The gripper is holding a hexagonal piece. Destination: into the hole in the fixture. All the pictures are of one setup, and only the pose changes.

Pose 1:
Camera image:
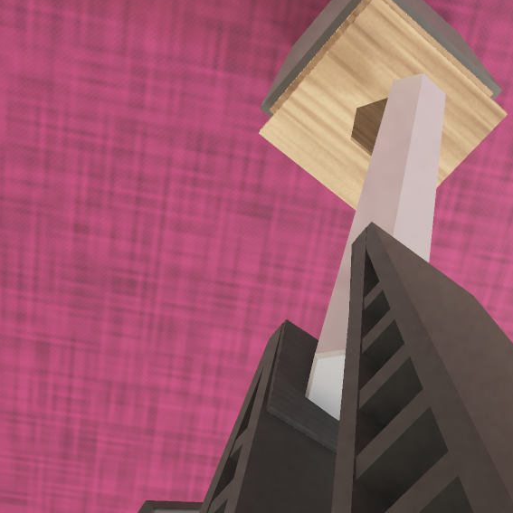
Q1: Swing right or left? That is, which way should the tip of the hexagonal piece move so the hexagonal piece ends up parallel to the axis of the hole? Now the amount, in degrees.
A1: 9 deg left

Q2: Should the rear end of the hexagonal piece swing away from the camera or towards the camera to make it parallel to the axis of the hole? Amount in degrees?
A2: 6 deg towards
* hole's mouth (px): (381, 129)

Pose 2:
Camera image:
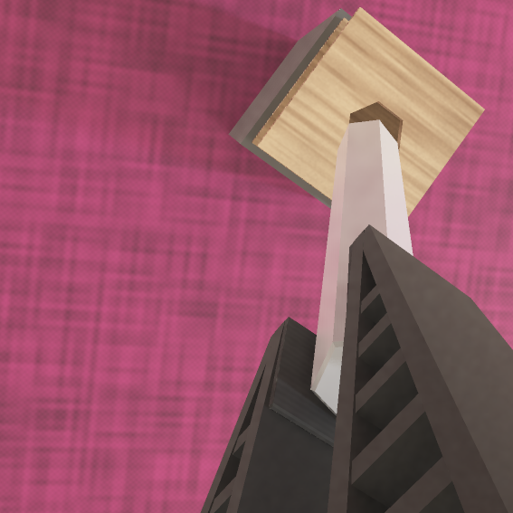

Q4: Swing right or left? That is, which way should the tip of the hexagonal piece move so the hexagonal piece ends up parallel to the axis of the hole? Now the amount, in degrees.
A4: 12 deg left

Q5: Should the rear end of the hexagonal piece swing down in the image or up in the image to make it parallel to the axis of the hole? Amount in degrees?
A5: 15 deg up
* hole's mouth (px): (375, 132)

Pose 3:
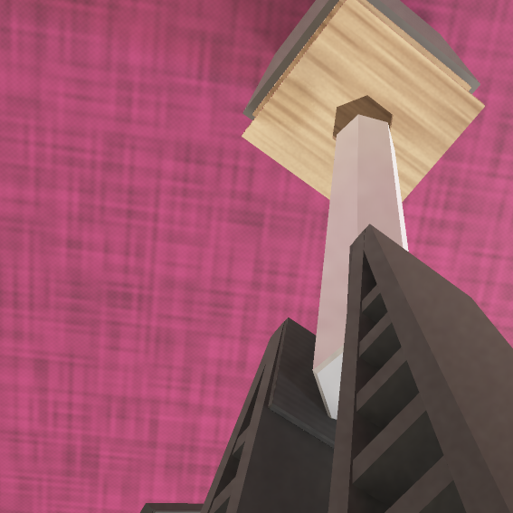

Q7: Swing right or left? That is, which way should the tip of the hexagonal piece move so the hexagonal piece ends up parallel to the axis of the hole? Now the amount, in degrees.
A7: 1 deg left

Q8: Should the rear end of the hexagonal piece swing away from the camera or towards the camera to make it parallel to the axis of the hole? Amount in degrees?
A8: 1 deg towards
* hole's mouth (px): (362, 126)

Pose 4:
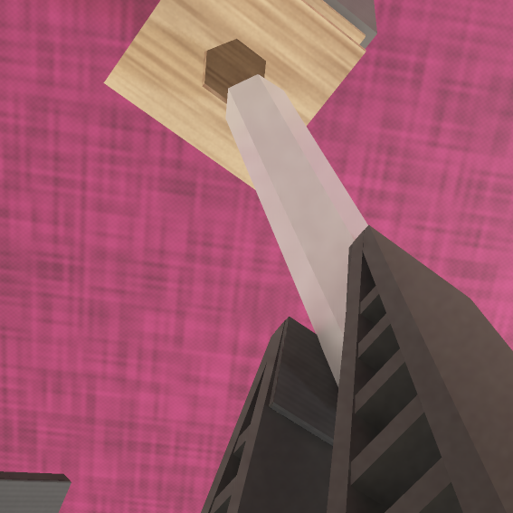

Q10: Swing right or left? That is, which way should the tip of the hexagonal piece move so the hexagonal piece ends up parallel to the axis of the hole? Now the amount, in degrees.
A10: 19 deg right

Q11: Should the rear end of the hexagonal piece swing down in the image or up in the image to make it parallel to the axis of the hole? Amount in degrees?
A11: 9 deg up
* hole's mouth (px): (233, 73)
